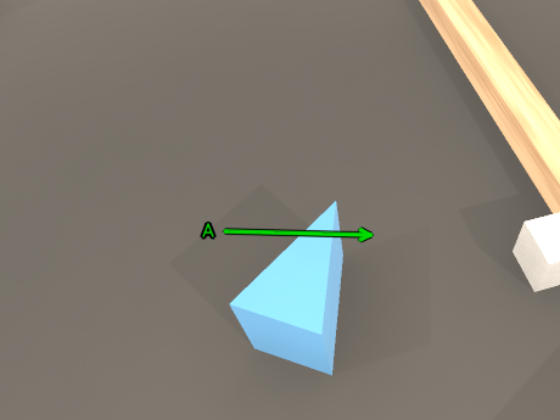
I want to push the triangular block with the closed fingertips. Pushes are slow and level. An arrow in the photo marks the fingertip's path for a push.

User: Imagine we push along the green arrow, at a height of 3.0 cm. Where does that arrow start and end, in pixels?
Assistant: From (225, 231) to (370, 235)

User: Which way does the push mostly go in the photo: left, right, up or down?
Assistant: right

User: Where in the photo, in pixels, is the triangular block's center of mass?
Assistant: (304, 301)

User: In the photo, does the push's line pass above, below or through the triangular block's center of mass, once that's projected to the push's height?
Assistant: Above it

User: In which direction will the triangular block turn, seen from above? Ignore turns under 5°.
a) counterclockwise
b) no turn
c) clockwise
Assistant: c
